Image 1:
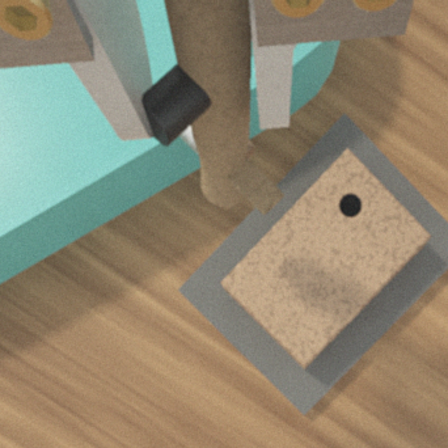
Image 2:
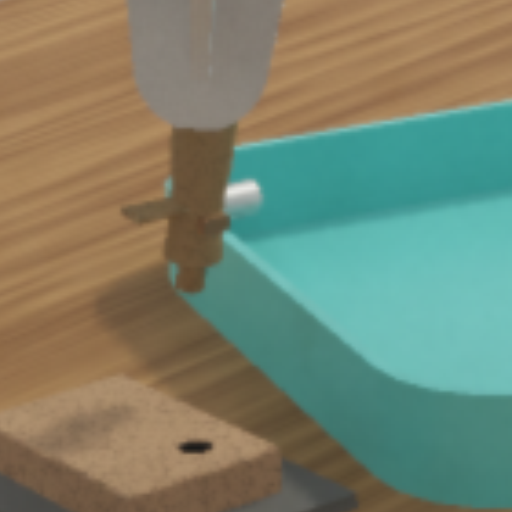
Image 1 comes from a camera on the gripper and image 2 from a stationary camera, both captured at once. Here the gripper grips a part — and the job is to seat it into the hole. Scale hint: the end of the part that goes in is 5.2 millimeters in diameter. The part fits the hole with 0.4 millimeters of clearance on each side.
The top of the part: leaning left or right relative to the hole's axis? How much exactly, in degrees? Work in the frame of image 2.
right, 7°
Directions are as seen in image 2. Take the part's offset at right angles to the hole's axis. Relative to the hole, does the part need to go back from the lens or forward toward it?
Forward toward the lens, 31.4 mm.
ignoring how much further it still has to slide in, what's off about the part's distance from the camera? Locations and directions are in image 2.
it's too far
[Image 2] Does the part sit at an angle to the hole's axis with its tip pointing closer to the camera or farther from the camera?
farther
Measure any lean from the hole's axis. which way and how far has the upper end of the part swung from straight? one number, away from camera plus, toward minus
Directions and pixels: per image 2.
-5°
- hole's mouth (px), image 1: (350, 205)
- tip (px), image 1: (226, 199)
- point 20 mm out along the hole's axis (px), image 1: (361, 169)
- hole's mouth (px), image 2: (195, 446)
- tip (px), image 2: (189, 287)
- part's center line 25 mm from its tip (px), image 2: (201, 151)
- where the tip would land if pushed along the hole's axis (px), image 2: (194, 380)
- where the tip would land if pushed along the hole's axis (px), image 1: (234, 226)
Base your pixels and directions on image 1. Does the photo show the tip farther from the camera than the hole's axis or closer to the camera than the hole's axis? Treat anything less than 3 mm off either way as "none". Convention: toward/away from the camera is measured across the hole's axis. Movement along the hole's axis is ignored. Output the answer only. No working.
closer
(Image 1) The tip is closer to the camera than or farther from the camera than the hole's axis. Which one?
closer
